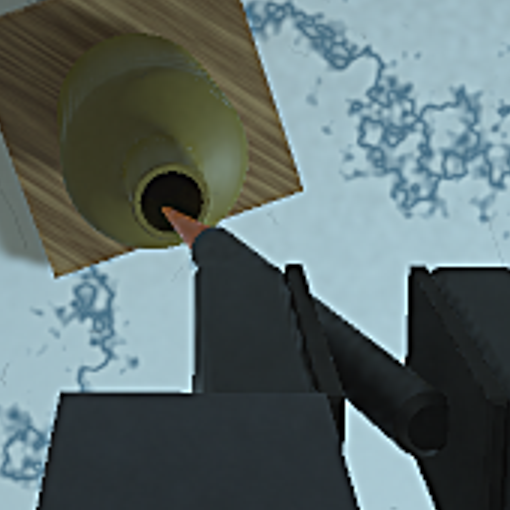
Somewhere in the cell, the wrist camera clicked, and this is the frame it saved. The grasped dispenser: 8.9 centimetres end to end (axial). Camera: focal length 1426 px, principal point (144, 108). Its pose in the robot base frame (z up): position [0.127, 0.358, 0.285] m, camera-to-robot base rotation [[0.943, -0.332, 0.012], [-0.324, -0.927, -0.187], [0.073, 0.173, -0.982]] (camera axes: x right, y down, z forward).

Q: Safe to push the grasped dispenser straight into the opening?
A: No. Swing the grasped dispenser's back end 11° to the left, pivoting on its leading end. Then slide it straight in.
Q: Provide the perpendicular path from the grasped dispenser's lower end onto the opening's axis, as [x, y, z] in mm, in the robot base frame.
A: [1.3, -0.9, 0.0]
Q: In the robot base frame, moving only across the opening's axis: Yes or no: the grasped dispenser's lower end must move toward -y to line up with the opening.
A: yes
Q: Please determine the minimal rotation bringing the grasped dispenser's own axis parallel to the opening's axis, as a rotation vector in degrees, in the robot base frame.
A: [-4, -11, 0]
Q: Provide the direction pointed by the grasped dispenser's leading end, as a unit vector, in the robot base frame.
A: [-0.19, 0.06, -0.98]
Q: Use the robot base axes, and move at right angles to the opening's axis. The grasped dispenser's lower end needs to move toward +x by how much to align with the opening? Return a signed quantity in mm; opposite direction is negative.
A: 1.3
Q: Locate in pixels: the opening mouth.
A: (171, 202)
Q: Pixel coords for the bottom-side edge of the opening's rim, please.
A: (171, 233)
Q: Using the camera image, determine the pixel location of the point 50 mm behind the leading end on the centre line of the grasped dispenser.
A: (281, 305)
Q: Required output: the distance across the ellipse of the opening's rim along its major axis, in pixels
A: 63 px
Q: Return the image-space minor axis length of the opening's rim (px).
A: 61 px
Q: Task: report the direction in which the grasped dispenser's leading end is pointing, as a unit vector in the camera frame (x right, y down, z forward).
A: [-0.27, -0.16, 0.95]
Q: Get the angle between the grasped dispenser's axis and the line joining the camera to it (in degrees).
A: 21°
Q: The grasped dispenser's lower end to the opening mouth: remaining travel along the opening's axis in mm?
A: Hard to tell when looking along the axis: roughly 0 to 17 mm. A side view would settle it.
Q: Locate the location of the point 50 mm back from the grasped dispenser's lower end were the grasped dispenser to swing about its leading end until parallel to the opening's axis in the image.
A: (202, 311)
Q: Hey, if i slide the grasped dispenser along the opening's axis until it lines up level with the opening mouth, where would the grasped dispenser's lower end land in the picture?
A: (161, 199)
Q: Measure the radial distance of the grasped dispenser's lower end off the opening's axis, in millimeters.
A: 1.6 mm
